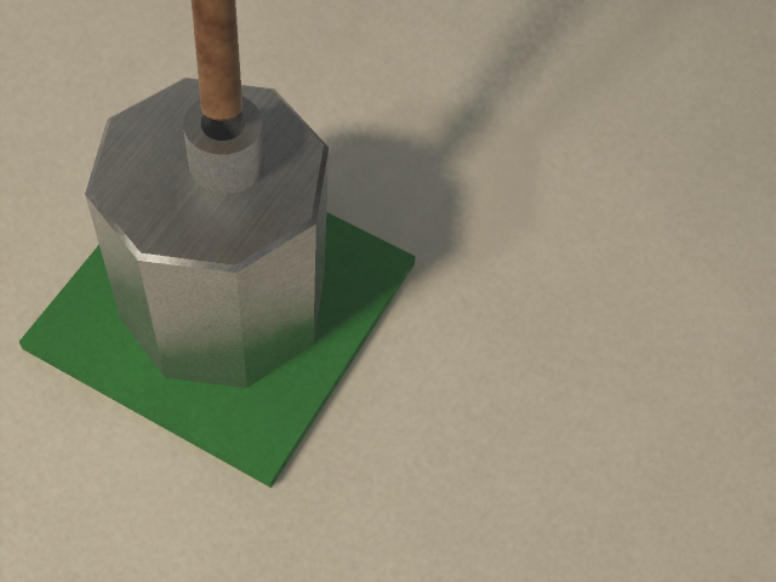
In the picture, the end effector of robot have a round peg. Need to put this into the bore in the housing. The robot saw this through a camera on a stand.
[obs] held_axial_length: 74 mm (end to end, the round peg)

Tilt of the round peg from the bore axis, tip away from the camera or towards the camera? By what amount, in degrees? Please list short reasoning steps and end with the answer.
Tip at [222, 112]
20 mm back along its center line: [214, 19]
If it were straight, that would be at [216, 43]
The difference has a component of 28.7 px away from the camera
At about 4.05 px/mm, that's 28.7 / 4.05 = 7.1 mm
Its tail end leans asin(7.1 / 20) = 21° that way, so its tip points towards the camera
So: 21 degrees towards
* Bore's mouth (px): [222, 123]
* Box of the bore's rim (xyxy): [200, 105, 245, 140]
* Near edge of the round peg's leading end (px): [223, 120]
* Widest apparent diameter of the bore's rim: 44 px
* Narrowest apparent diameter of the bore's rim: 35 px
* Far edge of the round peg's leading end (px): [221, 103]
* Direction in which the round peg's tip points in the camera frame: [-0.02, 0.77, 0.64]
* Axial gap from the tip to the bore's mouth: 3.6 mm
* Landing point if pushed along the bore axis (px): [223, 123]
